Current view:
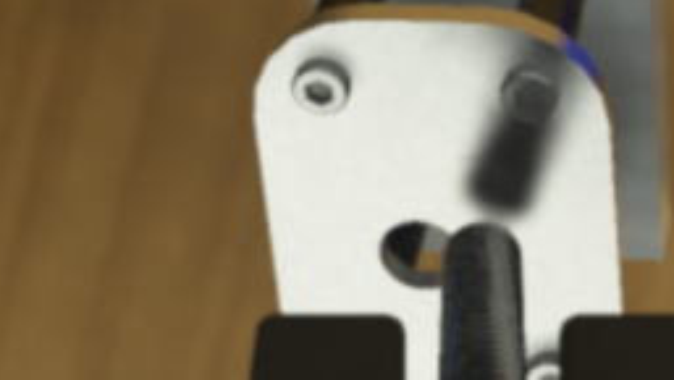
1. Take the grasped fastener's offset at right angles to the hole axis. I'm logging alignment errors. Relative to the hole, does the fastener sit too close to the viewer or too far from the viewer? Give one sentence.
It sits too close to the viewer.
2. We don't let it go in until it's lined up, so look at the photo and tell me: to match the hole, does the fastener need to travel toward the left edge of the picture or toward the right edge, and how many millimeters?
Toward the left edge, 4.4 mm
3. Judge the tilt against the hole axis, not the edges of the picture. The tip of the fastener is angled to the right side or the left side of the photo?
It is angled to the left side.
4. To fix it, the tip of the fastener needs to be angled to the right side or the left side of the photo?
It needs to be angled to the right side.
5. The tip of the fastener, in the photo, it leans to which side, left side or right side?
left
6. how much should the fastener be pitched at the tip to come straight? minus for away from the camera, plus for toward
+15°
